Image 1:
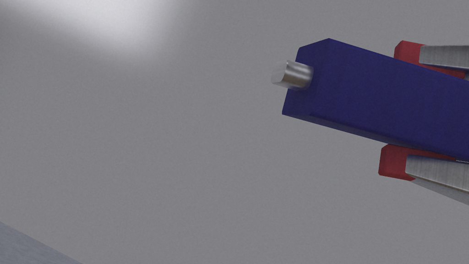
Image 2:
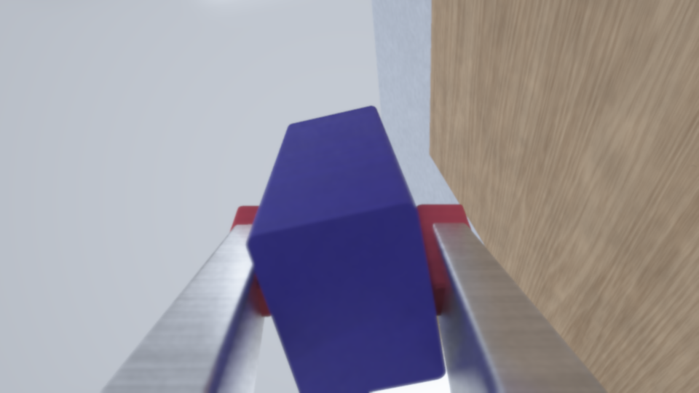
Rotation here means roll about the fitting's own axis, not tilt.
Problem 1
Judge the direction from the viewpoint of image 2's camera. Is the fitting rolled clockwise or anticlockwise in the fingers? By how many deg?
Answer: 12° anticlockwise
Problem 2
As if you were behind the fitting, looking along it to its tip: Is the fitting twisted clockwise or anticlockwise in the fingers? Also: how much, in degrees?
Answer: 12° anticlockwise
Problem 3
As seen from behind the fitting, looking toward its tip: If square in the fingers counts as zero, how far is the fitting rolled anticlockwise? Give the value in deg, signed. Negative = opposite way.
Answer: 12
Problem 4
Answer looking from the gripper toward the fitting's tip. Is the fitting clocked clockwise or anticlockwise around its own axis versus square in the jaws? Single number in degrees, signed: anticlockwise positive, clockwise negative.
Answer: 12
